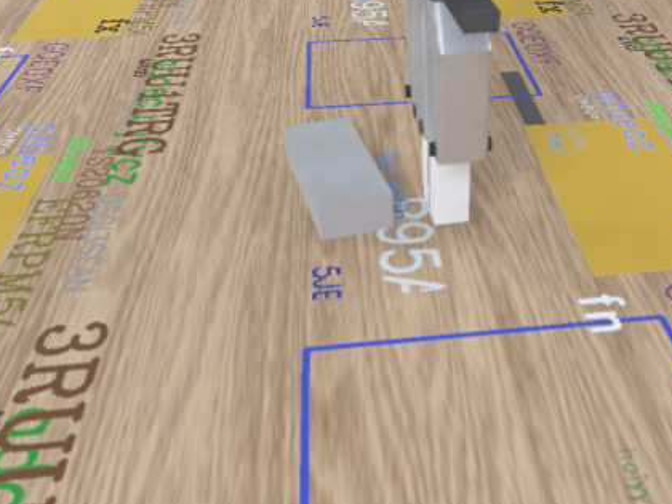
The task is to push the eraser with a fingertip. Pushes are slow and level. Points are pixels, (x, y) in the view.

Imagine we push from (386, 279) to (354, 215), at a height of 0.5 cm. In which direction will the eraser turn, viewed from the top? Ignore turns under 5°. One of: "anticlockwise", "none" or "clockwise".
none
